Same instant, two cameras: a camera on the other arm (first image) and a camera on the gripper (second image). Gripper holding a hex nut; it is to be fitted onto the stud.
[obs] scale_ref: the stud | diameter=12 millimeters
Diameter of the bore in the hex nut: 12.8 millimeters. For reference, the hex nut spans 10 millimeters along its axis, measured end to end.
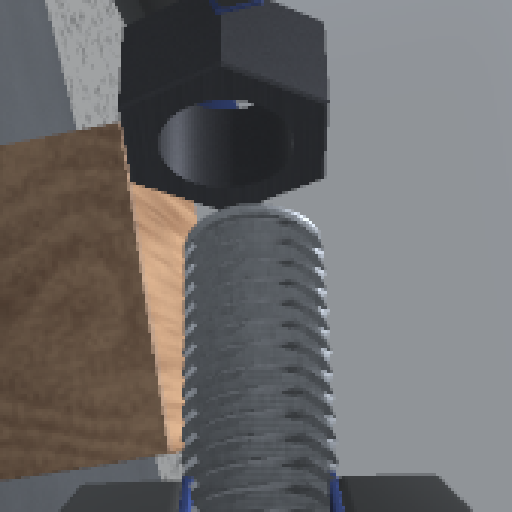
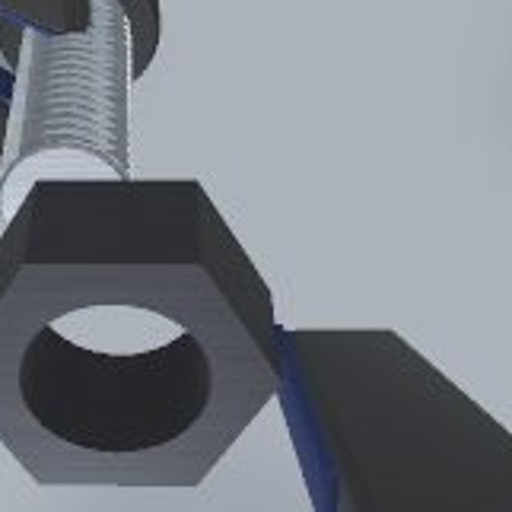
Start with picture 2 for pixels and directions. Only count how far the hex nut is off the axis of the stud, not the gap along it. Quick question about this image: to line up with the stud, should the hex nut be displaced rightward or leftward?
It should be displaced leftward.
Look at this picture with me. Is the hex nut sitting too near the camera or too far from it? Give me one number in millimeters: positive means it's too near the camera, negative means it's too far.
+2.6 mm
